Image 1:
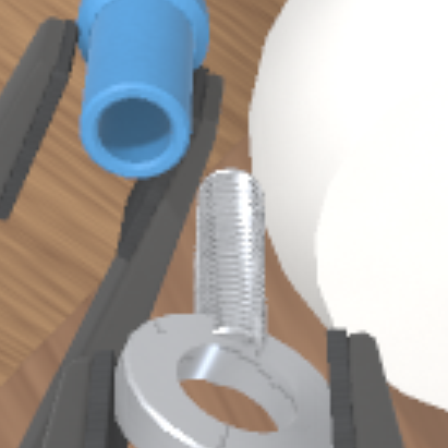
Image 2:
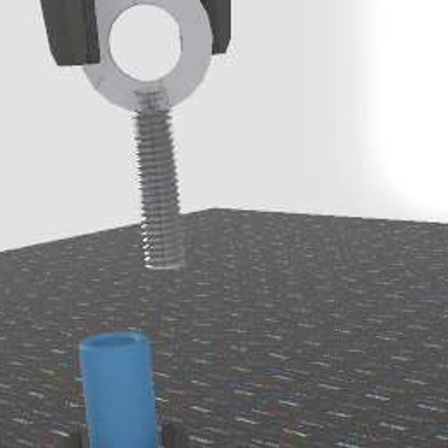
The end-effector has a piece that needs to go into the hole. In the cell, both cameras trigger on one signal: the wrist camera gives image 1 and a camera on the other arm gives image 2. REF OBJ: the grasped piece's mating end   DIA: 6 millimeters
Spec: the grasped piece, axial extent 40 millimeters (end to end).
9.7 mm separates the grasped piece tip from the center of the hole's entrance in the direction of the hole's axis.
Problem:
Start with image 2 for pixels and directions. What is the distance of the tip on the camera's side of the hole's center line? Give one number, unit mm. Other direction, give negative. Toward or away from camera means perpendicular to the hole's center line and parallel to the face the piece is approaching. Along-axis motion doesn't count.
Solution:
-2
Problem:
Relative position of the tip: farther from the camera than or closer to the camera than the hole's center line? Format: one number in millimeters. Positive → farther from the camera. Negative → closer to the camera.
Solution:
2
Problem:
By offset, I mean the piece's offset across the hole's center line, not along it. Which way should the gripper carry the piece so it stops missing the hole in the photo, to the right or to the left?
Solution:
It should carry it to the left.
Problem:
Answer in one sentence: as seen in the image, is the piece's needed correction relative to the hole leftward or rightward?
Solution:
Its needed correction is leftward.
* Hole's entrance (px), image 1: (135, 133)
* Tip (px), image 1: (230, 195)
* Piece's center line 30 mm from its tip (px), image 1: (229, 398)
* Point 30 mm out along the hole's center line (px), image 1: (119, 319)
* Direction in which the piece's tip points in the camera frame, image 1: [-0.08, -0.58, 0.81]
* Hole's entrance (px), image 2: (113, 340)
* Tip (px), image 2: (165, 265)
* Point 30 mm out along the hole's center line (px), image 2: (90, 128)
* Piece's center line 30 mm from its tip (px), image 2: (145, 49)
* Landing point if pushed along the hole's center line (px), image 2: (171, 330)
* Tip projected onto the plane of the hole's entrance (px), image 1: (230, 140)
